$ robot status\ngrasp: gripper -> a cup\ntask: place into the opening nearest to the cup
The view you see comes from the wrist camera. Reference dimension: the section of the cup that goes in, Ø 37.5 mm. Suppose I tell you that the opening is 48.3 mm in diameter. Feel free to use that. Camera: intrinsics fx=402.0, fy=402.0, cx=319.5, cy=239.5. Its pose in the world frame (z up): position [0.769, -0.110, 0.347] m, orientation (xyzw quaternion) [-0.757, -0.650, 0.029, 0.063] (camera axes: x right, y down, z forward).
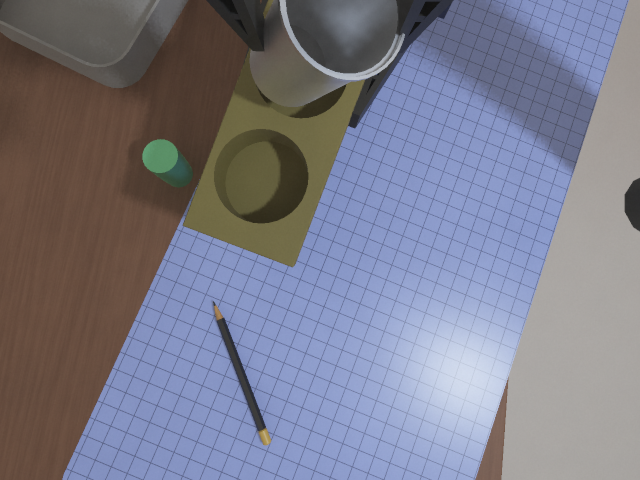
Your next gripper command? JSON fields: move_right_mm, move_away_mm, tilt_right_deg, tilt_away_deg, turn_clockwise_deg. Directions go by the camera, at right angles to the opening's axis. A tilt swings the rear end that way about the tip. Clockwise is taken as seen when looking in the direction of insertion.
{"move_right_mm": 5.3, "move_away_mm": 4.1, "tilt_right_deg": -19, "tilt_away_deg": 10, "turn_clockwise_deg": 0}
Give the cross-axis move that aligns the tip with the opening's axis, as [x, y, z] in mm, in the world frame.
[-3.8, 5.4, 0.8]
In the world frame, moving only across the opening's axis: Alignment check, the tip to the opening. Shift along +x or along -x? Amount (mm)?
3.8 mm -x
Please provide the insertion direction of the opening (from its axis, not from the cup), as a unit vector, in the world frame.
[-0.13, 0.05, -0.99]
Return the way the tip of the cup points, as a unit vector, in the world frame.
[-0.29, -0.27, -0.92]
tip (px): (289, 65)
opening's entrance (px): (301, 70)
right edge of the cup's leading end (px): (326, 64)
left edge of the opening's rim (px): (254, 76)
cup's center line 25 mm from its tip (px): (306, 48)
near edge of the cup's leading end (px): (292, 107)
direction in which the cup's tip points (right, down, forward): [-0.35, -0.12, 0.93]
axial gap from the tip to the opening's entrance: 17.2 mm
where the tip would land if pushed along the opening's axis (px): (291, 80)
